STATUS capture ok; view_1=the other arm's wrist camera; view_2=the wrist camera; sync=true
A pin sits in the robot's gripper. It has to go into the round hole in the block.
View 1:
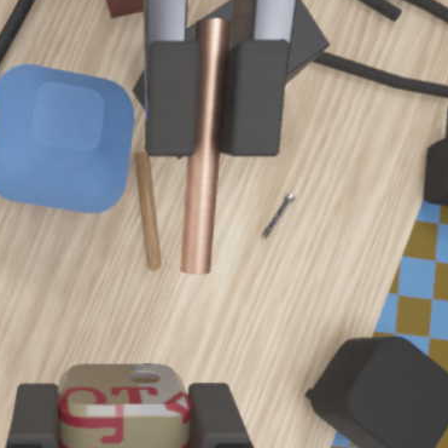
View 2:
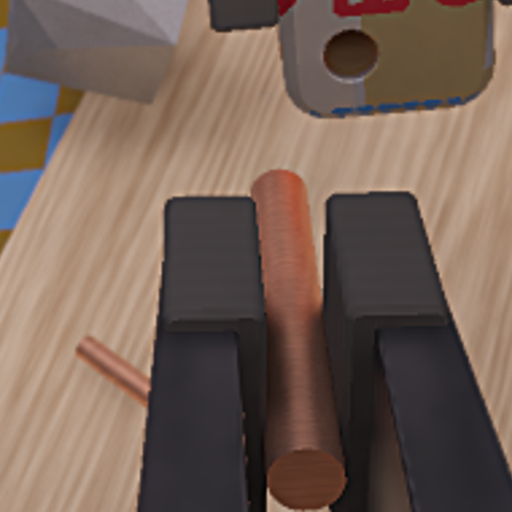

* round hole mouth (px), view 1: (144, 376)
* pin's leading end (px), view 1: (195, 270)
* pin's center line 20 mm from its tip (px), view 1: (203, 156)
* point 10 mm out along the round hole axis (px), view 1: (146, 325)
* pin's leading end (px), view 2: (278, 194)
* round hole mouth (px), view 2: (350, 56)
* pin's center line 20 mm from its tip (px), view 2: (290, 311)
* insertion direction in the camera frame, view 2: [-0.01, -0.43, 0.90]
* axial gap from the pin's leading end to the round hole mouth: 19 mm
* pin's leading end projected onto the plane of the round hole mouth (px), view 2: (268, 107)
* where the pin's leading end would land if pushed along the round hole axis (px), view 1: (189, 366)
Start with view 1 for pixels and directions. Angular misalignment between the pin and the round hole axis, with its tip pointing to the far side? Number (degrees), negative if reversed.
1
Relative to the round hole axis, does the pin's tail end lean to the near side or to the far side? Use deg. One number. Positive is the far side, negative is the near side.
-1
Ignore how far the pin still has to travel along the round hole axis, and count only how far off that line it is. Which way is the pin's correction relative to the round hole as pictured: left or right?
Left
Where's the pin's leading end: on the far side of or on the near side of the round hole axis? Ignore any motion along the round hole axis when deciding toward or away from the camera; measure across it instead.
far side
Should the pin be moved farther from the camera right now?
No
